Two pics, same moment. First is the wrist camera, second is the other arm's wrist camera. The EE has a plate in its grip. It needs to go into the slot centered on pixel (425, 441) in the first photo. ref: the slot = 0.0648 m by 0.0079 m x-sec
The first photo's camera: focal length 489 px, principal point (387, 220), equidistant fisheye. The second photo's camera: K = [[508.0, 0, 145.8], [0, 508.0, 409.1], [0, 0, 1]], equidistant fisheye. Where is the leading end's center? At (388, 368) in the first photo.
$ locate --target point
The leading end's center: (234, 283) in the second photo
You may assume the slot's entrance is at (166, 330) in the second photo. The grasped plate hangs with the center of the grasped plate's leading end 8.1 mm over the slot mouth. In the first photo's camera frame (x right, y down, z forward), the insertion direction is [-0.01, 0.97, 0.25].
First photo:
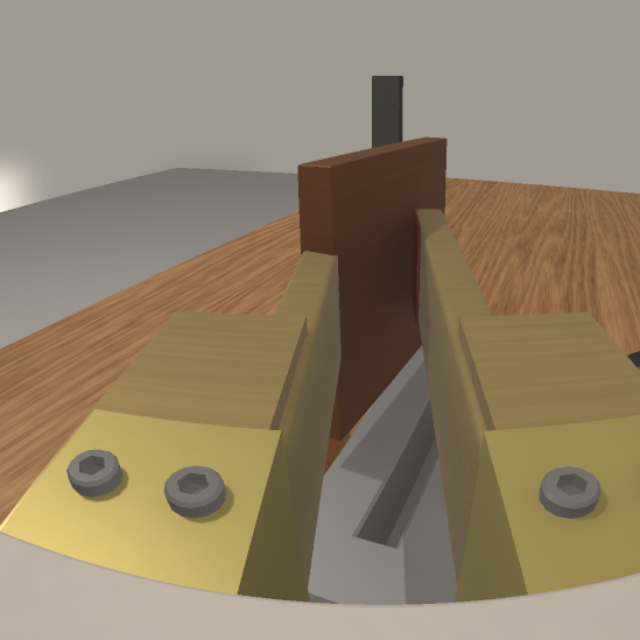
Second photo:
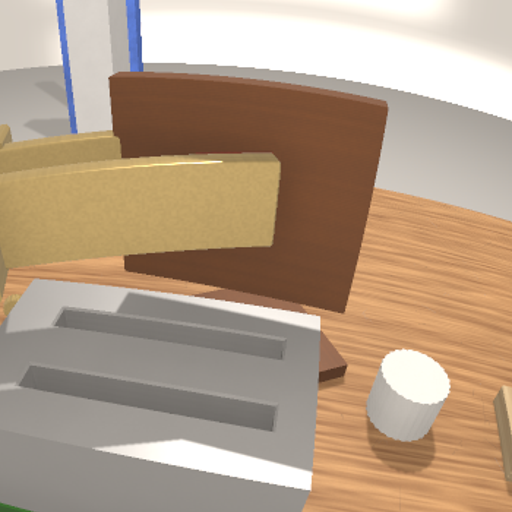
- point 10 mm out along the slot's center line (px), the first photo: (426, 408)
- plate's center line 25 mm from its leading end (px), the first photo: (389, 281)
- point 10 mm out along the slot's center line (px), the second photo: (165, 301)
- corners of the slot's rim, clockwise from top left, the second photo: (63, 307), (284, 339), (281, 358), (53, 324)
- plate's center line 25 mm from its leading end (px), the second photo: (239, 204)
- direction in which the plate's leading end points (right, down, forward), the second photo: [0.05, 0.65, 0.76]
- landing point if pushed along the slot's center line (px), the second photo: (232, 306)
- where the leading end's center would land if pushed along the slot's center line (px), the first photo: (388, 393)
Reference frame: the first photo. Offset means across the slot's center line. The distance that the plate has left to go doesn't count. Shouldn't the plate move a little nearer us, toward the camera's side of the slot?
Yes
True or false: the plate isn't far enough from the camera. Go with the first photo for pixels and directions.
False
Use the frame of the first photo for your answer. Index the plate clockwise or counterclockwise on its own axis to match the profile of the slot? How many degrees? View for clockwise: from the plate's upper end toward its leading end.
5 degrees counterclockwise
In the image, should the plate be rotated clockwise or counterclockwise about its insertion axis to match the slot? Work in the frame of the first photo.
counterclockwise
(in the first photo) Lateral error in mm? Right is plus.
-10 mm
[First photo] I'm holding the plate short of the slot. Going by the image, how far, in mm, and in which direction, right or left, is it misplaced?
10 mm, left
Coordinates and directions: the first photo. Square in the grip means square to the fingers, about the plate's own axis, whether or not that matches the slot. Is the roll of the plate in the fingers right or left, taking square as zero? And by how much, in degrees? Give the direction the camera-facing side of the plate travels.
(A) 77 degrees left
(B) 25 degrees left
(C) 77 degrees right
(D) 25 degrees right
B
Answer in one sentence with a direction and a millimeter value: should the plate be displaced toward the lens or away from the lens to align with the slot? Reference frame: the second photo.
It should be displaced 12 mm toward the lens.
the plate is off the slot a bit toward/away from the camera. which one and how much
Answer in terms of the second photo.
away, 12 mm
